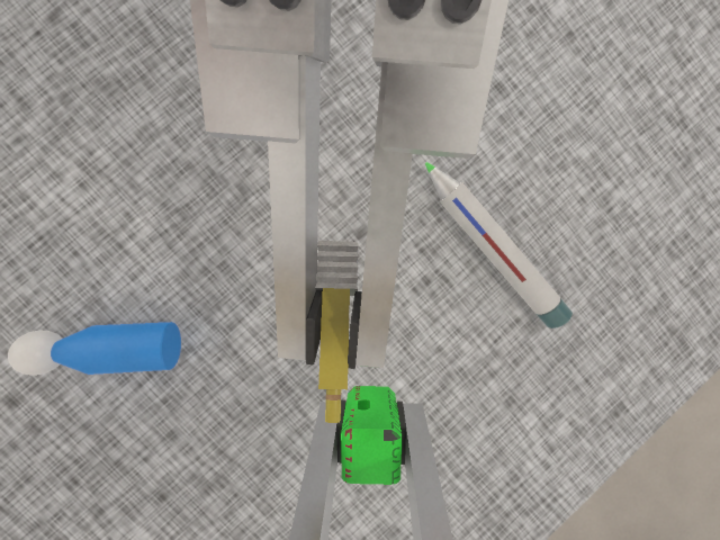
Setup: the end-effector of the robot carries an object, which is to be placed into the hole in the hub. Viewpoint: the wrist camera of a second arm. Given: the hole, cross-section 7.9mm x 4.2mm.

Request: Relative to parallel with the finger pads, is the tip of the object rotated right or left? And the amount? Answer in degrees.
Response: 4 degrees right
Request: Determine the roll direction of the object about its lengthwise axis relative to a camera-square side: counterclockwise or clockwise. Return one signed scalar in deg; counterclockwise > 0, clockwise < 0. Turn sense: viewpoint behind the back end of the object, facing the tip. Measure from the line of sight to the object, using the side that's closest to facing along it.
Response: -2
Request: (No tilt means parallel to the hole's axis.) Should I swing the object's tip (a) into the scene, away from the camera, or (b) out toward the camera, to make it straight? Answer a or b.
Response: a
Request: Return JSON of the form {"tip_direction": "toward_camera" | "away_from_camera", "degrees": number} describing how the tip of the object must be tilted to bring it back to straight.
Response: {"tip_direction": "away_from_camera", "degrees": 17}
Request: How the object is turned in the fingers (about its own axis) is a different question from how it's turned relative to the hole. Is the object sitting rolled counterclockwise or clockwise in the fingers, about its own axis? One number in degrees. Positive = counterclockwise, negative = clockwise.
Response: 2
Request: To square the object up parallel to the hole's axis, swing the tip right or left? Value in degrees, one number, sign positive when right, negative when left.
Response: 1
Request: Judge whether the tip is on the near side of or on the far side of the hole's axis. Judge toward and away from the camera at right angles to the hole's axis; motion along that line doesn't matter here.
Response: Near side
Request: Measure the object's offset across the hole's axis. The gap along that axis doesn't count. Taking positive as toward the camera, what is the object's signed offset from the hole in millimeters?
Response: +31.5 mm
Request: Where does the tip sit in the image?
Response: (332, 420)
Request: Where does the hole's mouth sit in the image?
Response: (363, 404)
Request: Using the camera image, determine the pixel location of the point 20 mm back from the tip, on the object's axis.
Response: (335, 341)
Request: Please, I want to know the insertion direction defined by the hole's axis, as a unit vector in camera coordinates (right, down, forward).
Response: [0.00, 1.00, 0.07]
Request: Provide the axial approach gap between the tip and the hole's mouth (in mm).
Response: 10.6
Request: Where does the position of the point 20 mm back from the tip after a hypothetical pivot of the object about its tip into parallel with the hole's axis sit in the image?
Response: (332, 343)
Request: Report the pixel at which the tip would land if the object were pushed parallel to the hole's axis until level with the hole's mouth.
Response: (333, 459)
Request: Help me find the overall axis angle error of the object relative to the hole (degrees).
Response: 17
